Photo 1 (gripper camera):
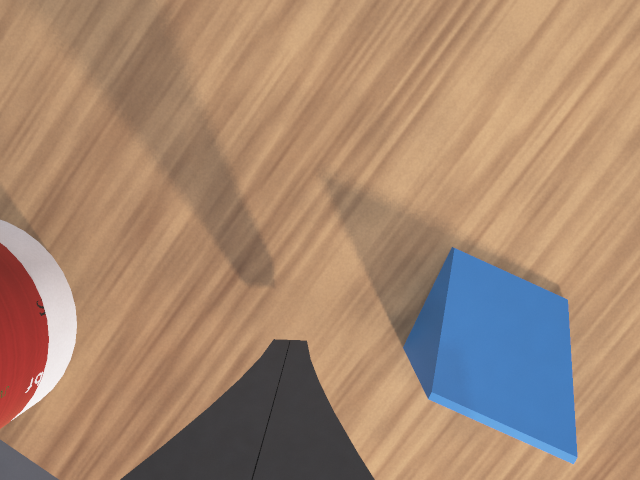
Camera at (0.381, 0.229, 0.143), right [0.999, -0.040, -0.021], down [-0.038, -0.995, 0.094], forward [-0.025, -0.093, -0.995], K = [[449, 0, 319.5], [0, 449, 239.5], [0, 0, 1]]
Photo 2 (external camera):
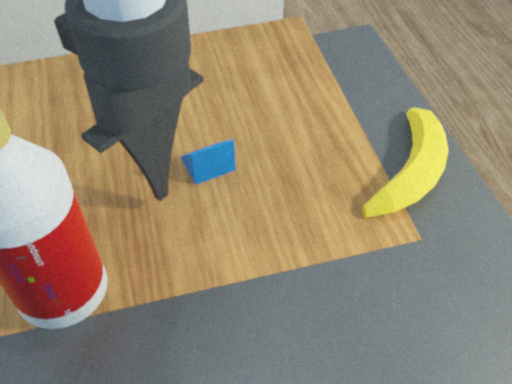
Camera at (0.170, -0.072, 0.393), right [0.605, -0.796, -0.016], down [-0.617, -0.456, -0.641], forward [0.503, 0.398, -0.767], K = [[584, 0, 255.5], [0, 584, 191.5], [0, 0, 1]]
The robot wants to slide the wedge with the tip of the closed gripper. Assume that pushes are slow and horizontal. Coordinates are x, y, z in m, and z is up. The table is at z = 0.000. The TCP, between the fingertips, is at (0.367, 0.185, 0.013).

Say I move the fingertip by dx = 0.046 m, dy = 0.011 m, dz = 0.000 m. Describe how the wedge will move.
It slides, and turns clockwise by about 20° (seen from above).
